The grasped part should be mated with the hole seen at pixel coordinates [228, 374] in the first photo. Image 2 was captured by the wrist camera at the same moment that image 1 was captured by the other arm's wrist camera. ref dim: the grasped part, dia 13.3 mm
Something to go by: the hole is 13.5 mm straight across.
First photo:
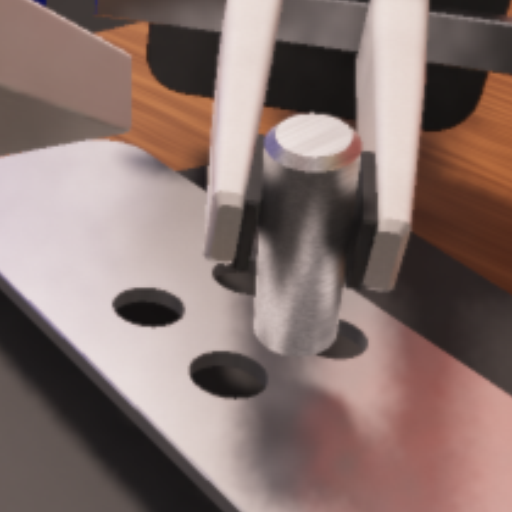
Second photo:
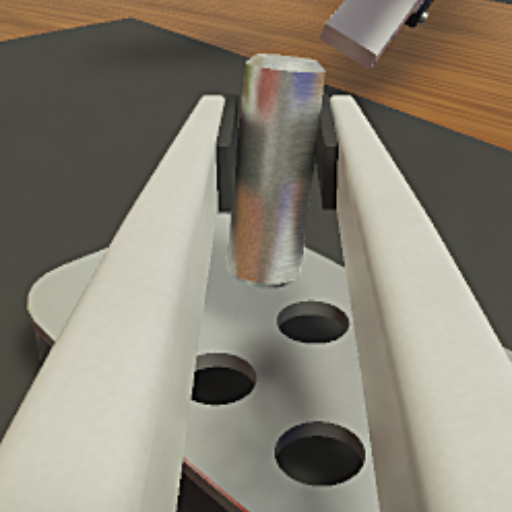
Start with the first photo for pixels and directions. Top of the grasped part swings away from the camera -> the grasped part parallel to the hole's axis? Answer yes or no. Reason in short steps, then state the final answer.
If it were straight, the grasped part would be seen about 57° from end-on
It's seen about 45° from end-on
Its top leans 57 - 45 = 12° towards the camera, so its bottom points away from the camera
=> yes

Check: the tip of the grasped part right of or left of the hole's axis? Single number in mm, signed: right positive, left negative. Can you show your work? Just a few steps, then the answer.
Bottom at (294, 333), hole at (228, 374)
Gap along the axis ≈ 10.1 mm
Pushed straight in, it lands at (284, 382)
Its miss has a component of 56.9 px right
Scale that way ≈ 6.02 px/mm
Offset = 56.9 / 6.02 = 9.5 mm
=> 9.5
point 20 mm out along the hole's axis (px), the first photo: (244, 273)
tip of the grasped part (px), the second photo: (262, 276)
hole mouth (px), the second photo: (313, 321)
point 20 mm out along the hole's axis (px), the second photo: (318, 227)
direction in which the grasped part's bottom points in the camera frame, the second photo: [-0.11, 0.98, 0.19]
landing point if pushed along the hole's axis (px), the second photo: (261, 322)
